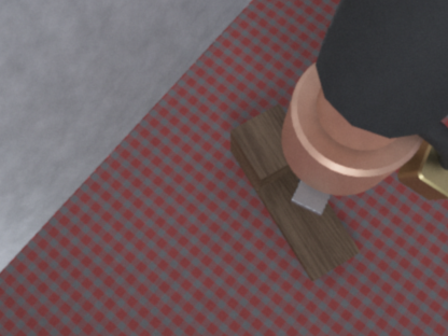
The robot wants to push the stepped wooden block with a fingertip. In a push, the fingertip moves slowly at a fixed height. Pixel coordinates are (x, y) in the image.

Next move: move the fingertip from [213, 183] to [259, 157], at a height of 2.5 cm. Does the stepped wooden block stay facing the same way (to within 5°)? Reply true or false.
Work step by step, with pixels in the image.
In the image, it goes mostly right.
The center of mass is at [280, 173].
The push's line passes above the center of mass.
Pushing right, above the center of mass, turns it clockwise.
Answer: false
